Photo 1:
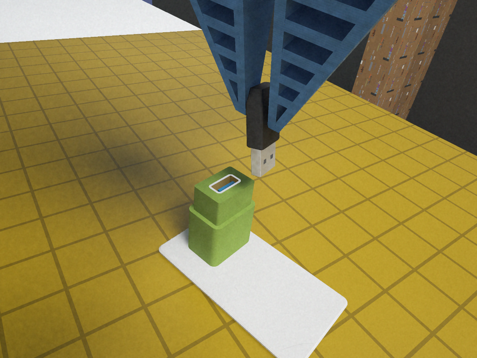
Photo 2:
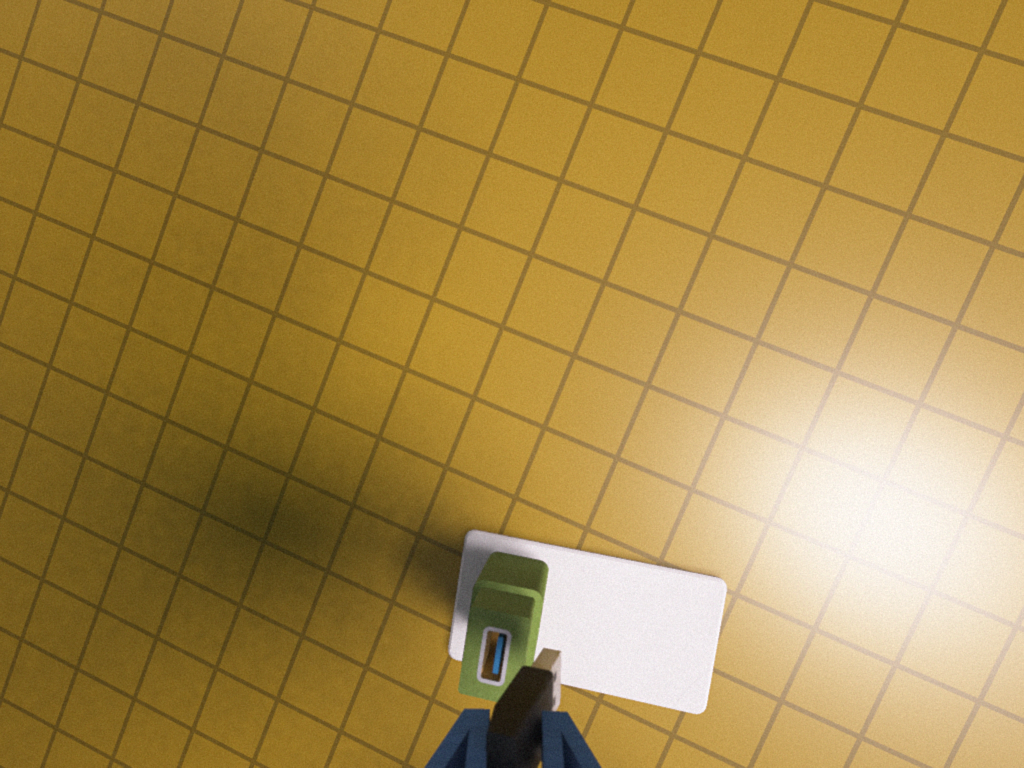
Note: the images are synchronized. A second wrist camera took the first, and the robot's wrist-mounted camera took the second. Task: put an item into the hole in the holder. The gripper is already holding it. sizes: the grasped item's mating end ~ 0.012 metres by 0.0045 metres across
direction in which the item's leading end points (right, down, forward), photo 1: [0.03, 0.88, 0.47]
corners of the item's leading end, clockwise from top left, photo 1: (250, 175), (266, 163), (275, 166), (260, 177)
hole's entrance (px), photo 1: (225, 183)
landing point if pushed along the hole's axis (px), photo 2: (554, 647)

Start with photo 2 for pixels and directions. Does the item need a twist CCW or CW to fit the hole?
It needs a 7° twist CW.

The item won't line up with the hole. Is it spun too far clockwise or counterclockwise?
It's spun 7° too far counterclockwise.
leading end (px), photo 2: (551, 674)
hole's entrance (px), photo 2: (493, 656)

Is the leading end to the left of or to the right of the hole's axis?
right

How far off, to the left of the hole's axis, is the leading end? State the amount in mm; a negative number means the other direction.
-14.5

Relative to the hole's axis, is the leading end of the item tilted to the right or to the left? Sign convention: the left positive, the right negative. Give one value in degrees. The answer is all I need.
-12

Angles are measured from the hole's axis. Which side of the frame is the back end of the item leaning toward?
Left
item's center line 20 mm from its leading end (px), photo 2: (525, 721)
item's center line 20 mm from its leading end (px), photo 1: (263, 123)
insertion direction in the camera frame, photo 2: [0.13, -0.03, 0.99]
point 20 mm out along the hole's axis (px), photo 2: (478, 702)

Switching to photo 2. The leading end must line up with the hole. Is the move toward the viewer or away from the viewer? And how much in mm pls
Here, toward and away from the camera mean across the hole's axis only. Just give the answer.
6.5 mm away

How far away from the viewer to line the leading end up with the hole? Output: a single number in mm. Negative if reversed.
6.5
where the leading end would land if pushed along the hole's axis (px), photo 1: (259, 194)
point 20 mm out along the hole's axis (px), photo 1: (229, 144)
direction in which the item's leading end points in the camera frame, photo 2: [0.33, 0.03, 0.95]
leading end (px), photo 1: (263, 170)
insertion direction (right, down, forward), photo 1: [-0.10, 0.80, 0.60]
